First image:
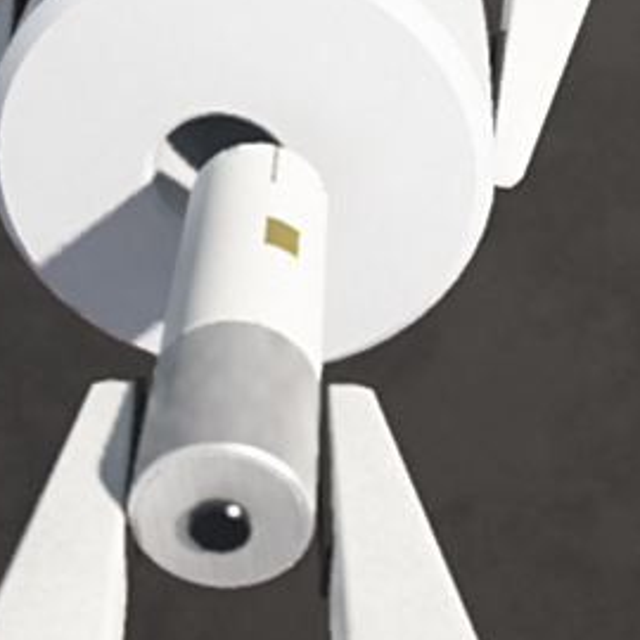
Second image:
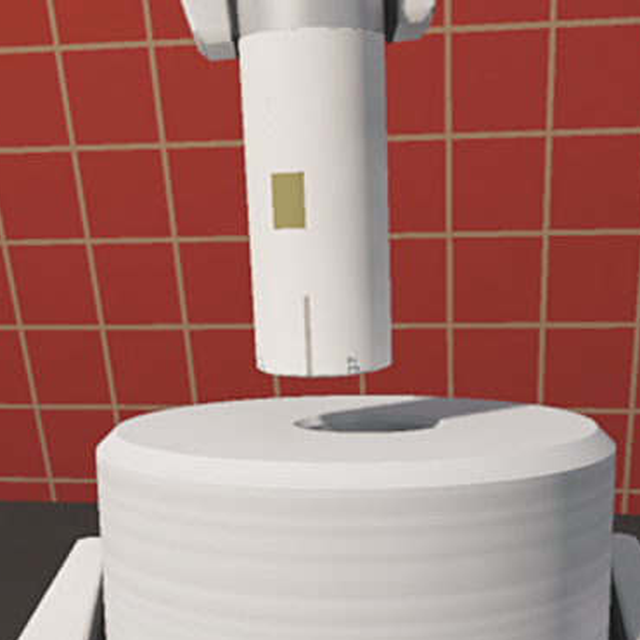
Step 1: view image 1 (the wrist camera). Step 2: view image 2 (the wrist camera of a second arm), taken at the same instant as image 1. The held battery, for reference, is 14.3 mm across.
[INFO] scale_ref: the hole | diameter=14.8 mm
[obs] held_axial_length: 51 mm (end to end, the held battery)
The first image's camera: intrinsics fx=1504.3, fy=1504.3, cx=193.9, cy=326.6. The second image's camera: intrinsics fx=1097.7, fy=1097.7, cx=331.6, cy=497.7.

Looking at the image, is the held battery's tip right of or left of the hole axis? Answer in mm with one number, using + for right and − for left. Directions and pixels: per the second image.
-5
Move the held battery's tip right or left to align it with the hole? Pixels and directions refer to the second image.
right
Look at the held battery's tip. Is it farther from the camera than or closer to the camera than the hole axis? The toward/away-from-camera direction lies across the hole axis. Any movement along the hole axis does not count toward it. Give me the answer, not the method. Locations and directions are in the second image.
closer
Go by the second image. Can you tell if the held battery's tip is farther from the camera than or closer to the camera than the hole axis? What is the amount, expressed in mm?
1 mm closer
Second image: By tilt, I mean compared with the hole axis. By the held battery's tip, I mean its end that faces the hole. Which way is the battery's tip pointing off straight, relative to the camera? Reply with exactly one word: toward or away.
away
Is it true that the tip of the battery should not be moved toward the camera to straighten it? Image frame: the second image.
No
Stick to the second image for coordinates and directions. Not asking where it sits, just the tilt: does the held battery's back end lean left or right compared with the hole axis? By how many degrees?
1.5 deg left
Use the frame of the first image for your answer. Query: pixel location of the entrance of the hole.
(219, 179)
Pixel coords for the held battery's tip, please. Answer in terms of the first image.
(258, 204)
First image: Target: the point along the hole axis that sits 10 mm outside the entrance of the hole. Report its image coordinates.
(208, 230)
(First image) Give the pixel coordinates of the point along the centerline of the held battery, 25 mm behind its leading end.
(242, 338)
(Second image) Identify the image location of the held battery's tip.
(324, 366)
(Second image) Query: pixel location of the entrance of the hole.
(368, 422)
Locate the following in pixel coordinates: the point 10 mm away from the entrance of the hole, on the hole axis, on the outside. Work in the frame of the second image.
(368, 330)
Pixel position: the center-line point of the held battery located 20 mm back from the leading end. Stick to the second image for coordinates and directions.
(317, 171)
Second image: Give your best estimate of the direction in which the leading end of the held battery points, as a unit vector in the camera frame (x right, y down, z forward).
[0.04, 0.96, 0.27]
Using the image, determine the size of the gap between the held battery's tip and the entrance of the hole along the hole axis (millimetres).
6
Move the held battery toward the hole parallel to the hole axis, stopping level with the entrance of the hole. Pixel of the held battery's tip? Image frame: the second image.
(325, 424)
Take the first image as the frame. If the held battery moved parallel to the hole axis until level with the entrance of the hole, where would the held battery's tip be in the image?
(263, 172)
